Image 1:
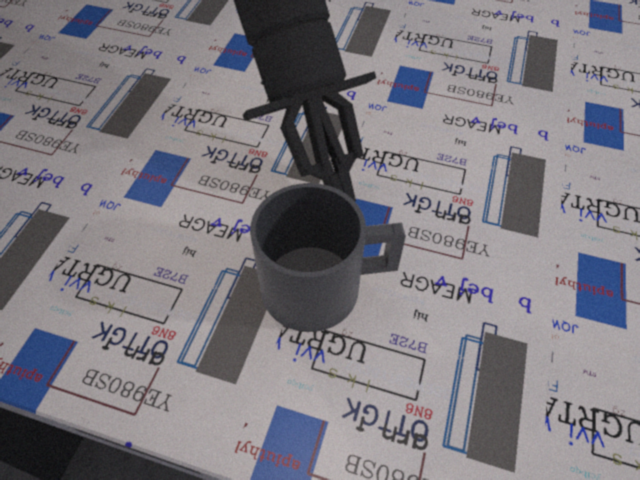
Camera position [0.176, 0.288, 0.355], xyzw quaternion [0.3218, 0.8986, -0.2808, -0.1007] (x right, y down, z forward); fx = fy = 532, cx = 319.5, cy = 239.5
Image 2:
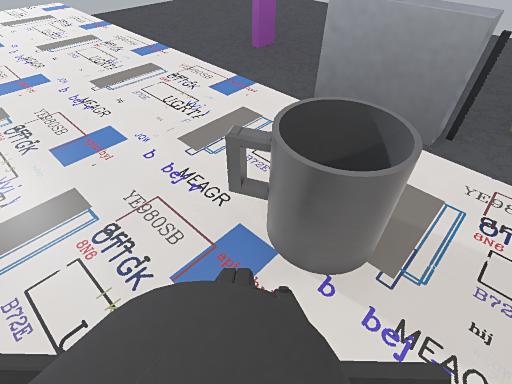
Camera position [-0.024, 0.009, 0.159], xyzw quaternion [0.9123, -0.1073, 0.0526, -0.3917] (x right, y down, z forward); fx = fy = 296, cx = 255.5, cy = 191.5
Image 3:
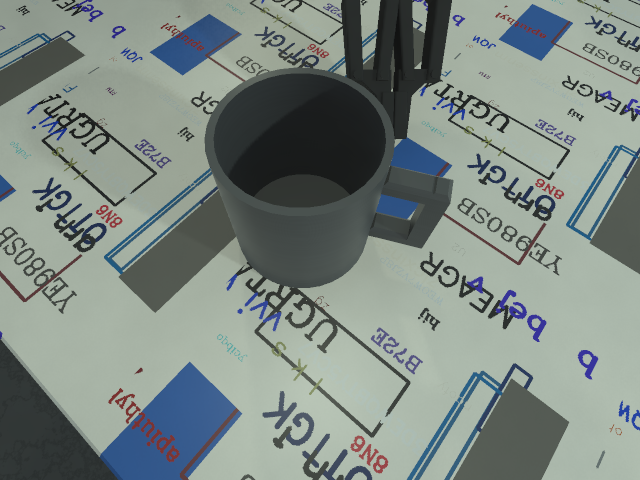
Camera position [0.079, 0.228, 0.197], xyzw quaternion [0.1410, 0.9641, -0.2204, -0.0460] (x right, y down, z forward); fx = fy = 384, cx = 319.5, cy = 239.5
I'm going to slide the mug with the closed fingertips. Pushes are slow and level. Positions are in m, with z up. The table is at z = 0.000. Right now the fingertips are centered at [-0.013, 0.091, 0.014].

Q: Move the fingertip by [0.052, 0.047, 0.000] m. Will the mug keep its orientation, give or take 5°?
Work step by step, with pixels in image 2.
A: The push goes from [236, 282] to [298, 205].
In image 2, it goes mostly up.
The center of mass is at [319, 190]. Projected to the push's height, it's at [314, 211].
The push's line passes left of the center of mass.
Pushing up, left of the center of mass, turns it clockwise.
Answer: No.
